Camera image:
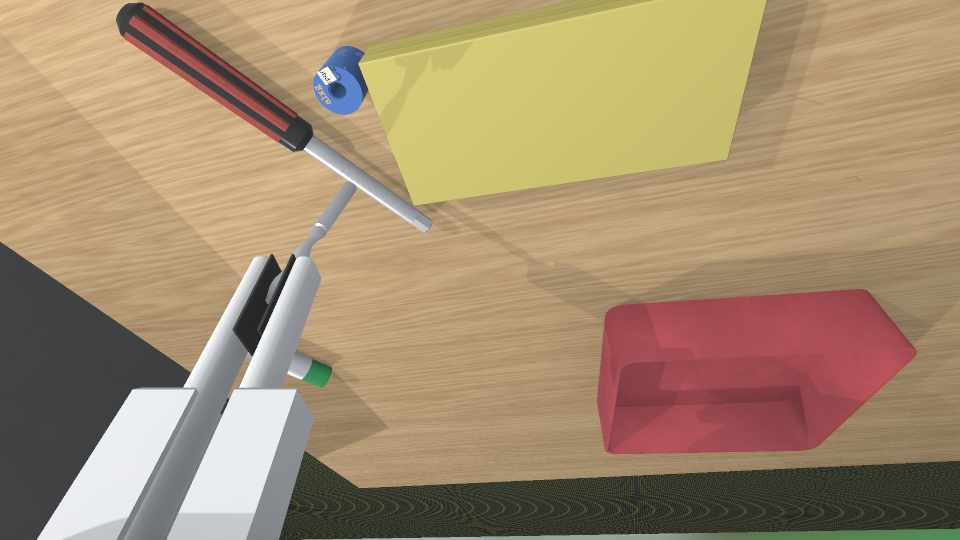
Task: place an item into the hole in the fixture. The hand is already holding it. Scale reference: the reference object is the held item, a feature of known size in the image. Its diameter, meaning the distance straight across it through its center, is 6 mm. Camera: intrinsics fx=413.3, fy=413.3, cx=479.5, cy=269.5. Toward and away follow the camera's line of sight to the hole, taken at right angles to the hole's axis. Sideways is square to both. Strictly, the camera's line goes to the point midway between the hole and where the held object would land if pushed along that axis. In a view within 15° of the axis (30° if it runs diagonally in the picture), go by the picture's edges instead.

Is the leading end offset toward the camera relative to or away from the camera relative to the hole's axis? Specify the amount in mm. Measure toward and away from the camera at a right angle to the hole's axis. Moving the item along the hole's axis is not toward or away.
Away, 38.2 mm
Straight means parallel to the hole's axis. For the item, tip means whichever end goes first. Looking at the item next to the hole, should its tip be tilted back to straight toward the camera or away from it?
Its tip should be tilted back away from the camera.
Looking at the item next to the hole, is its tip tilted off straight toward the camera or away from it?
Its tip is tilted off toward the camera.
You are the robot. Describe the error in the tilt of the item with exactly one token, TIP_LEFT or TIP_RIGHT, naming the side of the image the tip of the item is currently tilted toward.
TIP_RIGHT
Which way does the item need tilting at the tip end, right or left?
Left
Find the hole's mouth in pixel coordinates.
[338, 91]
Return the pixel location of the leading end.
[351, 186]
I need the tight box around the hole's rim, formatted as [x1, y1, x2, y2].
[329, 83, 346, 99]
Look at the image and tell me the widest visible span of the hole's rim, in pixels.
18 px
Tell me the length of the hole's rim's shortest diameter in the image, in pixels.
14 px
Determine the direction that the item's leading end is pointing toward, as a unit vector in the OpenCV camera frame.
[0.20, -0.71, 0.67]
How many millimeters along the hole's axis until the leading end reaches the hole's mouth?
0.5 mm
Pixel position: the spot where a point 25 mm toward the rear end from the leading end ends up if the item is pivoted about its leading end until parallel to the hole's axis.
[335, 220]
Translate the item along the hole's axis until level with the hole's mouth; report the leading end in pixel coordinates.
[351, 185]
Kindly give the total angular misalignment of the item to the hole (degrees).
9°
